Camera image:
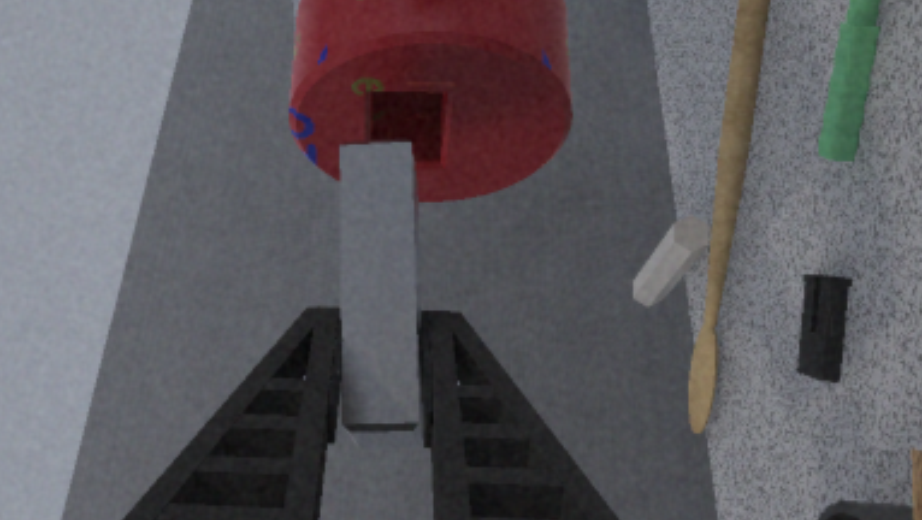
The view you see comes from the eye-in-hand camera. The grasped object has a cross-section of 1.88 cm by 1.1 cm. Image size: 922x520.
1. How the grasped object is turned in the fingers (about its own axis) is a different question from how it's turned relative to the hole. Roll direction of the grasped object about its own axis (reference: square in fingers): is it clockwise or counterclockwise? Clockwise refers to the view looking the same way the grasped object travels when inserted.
Counterclockwise

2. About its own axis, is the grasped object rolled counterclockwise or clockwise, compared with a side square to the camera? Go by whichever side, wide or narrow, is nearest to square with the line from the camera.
Counterclockwise

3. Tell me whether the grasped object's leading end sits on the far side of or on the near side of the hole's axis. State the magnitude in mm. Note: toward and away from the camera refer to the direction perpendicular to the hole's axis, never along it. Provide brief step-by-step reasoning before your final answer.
Tip at (380, 161), hole at (407, 132)
Gap along the axis ≈ 9.3 mm
Pushed straight in, it lands at (382, 113)
Its miss has a component of 17.8 px to the near side
Scale that way ≈ 3.58 px/mm
Offset = 17.8 / 3.58 = 5.0 mm
=> Near side, 5.0 mm

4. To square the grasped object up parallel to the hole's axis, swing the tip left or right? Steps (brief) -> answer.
Tip at (380, 161)
30 mm back along its center line: (383, 342)
If it were straight, that would be at (374, 329)
The difference has a component of 9.7 px right
At about 6.63 px/mm, that's 9.7 / 6.63 = 1.5 mm
Its rear end leans asin(1.5 / 30) = 3° that way, so its tip points left
=> Right

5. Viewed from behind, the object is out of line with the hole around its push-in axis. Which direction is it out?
Counterclockwise

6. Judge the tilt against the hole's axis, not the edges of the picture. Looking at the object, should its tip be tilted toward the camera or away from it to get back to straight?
away

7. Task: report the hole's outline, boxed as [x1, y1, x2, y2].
[369, 94, 448, 167]

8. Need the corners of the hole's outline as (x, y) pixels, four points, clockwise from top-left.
(370, 94), (448, 96), (440, 167), (369, 165)

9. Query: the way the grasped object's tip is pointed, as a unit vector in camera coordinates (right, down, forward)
[0.00, -0.96, 0.27]
